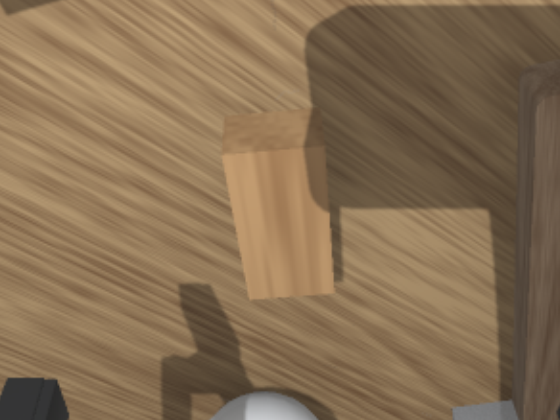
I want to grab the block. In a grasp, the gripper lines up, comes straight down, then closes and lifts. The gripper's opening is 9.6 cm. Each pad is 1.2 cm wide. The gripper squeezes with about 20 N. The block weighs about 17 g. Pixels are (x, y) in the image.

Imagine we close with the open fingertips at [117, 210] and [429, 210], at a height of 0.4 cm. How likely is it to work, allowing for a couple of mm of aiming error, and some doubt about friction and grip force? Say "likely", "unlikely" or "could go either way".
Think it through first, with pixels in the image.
Way in: clear.
The fingers overlap it by 1.4 cm from their tips.
Width at the pads: 2.7 cm
Once gripped, the pads press on it head-on.
Weight: about 17 g
Center of mass: [282, 209], 0.5 cm horizontally from the middle of where it's gripped
The pads can hold that.
Answer: likely
